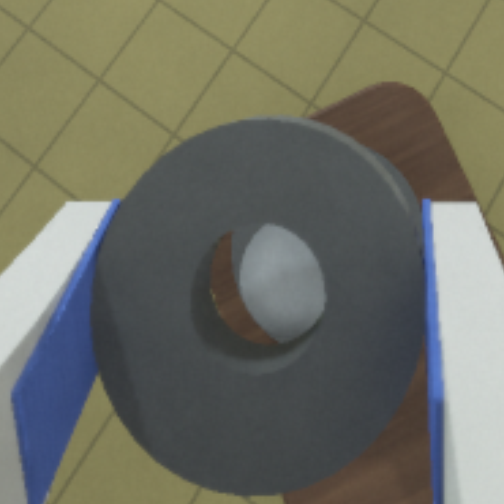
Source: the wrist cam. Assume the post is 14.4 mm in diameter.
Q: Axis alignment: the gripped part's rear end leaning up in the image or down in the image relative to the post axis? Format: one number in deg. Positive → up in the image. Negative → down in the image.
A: -7
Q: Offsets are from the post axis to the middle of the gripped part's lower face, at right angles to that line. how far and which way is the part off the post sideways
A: 2 mm left
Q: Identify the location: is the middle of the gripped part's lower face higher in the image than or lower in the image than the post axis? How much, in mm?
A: 1 mm higher
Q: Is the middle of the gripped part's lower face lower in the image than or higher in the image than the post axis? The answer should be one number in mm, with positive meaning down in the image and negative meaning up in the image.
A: -1
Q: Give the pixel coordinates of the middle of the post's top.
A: (294, 274)
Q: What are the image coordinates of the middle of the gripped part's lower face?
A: (271, 275)
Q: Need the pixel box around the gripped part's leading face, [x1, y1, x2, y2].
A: [119, 115, 423, 452]
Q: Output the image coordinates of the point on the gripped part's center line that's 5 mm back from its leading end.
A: (264, 286)
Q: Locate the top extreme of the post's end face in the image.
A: (296, 214)
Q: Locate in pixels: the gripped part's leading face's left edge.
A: (120, 274)
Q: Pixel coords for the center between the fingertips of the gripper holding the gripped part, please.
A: (273, 247)
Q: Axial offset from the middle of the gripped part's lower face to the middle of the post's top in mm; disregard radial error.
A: Can't tell exactly from nearly end-on: about 1 to 14 mm. A look from the side would settle it.
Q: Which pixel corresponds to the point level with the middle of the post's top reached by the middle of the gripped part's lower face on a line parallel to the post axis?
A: (278, 269)
